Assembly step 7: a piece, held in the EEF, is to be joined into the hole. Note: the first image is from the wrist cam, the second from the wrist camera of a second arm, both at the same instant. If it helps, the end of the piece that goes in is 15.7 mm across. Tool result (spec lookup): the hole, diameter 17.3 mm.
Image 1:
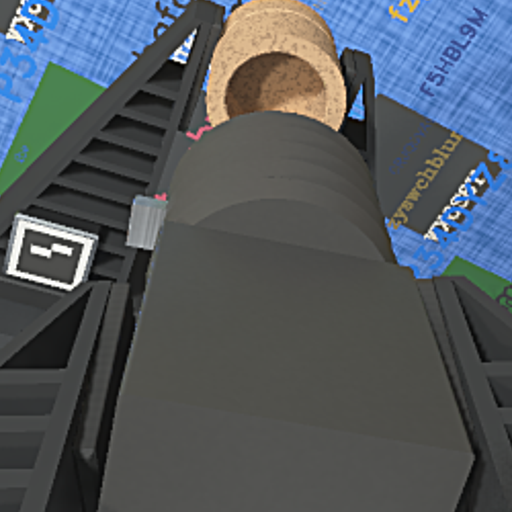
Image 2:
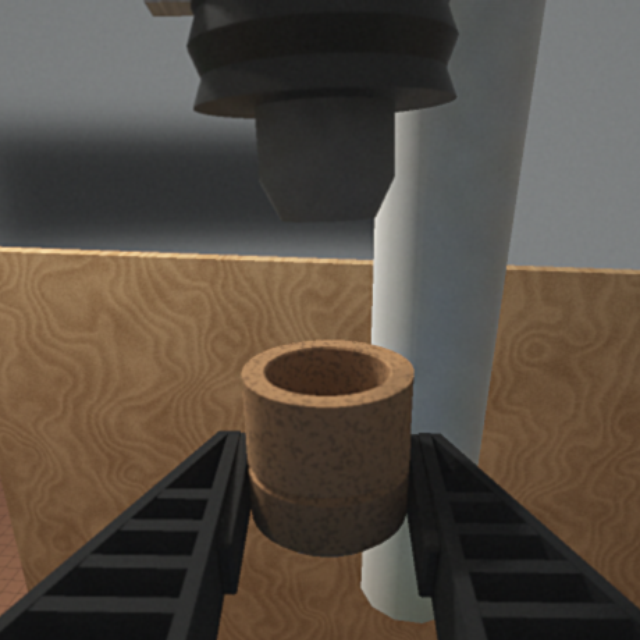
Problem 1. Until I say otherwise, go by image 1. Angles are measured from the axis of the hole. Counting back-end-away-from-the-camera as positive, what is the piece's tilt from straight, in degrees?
-5 degrees
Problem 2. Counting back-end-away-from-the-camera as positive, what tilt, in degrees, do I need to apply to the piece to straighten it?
5 degrees
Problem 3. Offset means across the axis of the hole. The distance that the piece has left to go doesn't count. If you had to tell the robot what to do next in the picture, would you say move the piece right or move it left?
I'd say move it right.
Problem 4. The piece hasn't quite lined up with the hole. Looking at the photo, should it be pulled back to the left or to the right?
It should be pulled back to the right.
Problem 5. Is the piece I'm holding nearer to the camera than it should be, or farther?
It's farther than it should be.
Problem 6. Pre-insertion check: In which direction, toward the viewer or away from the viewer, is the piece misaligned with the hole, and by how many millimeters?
Away from the viewer, 3.7 mm
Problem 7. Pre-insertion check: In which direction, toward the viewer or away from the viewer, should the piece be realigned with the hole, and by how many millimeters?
Toward the viewer, 3.7 mm
